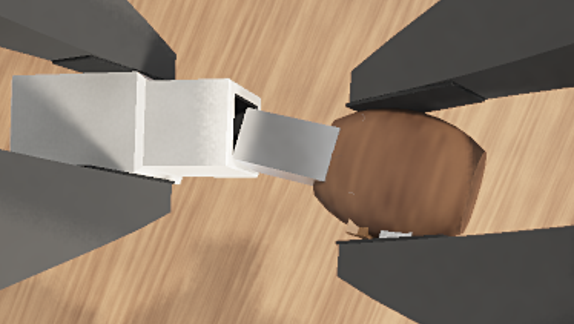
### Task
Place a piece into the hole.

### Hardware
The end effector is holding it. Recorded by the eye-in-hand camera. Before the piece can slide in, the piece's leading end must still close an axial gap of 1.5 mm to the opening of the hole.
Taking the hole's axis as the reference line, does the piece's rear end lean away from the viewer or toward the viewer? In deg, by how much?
7° toward
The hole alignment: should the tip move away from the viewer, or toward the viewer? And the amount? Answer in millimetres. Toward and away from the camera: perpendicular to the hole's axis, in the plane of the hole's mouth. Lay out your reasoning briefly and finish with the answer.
Tip at [250, 140], hole at [245, 130]
Gap along the axis ≈ 1.5 mm
Pushed straight in, it lands at [243, 140]
Its miss has a component of 2.7 px toward the viewer
Scale that way ≈ 1.88 px/mm
Offset = 2.7 / 1.88 = 1.4 mm
=> 1.4 mm away
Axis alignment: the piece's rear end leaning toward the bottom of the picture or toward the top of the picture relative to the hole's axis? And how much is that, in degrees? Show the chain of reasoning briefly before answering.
Tip at [250, 140]
30 mm back along its center line: [386, 172]
If it were straight, that would be at [395, 139]
The difference has a component of 32.6 px toward the bottom of the picture
At about 5.32 px/mm, that's 32.6 / 5.32 = 6.1 mm
Its rear end leans asin(6.1 / 30) = 12° that way, so its tip points toward the top of the picture
=> 12° down
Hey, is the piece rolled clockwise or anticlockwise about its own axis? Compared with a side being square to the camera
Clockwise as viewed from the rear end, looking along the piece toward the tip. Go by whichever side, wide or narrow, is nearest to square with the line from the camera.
clockwise
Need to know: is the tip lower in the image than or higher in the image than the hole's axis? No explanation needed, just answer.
lower
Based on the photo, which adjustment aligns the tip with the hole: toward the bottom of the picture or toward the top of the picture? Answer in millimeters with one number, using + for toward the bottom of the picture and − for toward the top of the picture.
-2.0
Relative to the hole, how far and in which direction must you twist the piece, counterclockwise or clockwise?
Twist it 6° counterclockwise.
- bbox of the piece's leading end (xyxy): [232, 108, 266, 169]
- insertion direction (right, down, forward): [-0.96, -0.05, 0.28]
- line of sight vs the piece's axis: 62°
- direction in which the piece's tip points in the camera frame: [-0.90, -0.28, 0.34]
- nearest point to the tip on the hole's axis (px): [252, 130]
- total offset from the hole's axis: 2.4 mm
